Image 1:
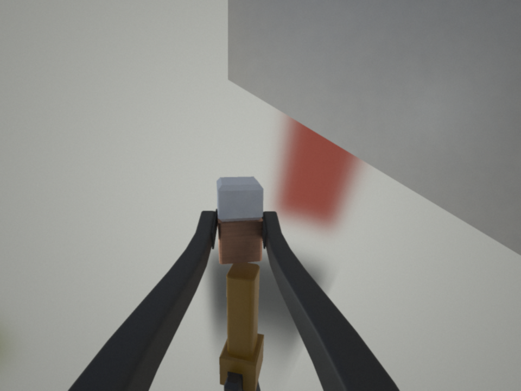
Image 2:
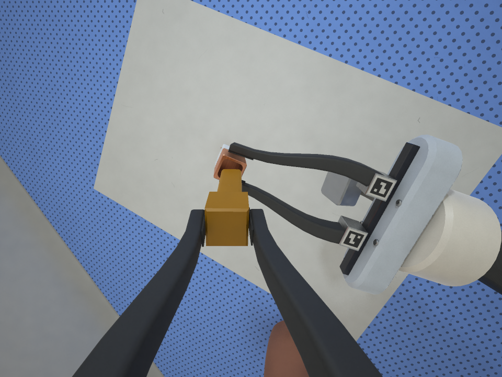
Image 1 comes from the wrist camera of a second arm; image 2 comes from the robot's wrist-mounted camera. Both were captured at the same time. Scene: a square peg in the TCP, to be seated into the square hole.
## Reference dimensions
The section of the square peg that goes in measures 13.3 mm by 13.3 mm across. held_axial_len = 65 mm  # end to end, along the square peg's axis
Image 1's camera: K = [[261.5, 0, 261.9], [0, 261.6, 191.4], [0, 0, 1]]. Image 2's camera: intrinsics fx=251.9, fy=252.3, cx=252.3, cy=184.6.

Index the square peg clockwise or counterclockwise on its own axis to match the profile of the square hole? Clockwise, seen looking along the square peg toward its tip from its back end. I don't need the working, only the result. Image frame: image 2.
clockwise
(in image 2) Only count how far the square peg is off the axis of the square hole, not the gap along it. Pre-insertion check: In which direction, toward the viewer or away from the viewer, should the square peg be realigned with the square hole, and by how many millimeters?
Toward the viewer, 2 mm
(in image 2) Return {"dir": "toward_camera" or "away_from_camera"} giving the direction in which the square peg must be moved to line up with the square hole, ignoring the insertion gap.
{"dir": "toward_camera"}
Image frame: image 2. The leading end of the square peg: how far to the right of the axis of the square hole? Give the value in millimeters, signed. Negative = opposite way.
1
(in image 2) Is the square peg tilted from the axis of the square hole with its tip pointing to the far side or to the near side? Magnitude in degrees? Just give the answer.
1° to the far side
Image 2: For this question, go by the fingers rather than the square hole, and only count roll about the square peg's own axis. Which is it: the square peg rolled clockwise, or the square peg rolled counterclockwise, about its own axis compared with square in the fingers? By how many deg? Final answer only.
0°
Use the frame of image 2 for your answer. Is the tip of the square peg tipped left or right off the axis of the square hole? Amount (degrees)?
3° right
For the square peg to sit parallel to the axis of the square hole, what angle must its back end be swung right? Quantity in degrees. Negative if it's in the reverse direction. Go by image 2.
3
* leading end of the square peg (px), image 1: [243, 269]
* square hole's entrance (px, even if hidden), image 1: [239, 252]
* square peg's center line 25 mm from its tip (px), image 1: [243, 313]
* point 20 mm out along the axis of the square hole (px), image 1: [239, 290]
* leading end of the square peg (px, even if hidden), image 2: [231, 178]
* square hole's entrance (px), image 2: [230, 171]
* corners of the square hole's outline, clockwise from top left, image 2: [224, 157], [244, 165], [235, 184], [216, 176]
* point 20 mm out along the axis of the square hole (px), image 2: [230, 181]
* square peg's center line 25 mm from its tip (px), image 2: [230, 192]
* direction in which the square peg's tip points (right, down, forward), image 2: [-0.05, -0.36, 0.93]
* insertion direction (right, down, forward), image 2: [-0.10, -0.38, 0.92]
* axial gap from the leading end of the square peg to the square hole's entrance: 8 mm
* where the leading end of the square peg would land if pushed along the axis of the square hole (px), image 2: [231, 174]
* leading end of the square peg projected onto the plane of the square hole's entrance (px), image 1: [243, 254]
